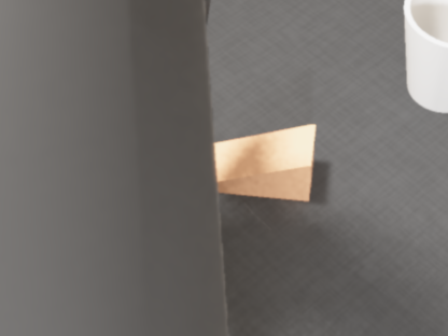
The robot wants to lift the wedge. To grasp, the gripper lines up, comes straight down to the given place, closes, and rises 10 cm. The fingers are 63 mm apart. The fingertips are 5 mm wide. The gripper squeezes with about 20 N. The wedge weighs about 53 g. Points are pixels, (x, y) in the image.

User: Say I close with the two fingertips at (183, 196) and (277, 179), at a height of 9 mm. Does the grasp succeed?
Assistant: No.
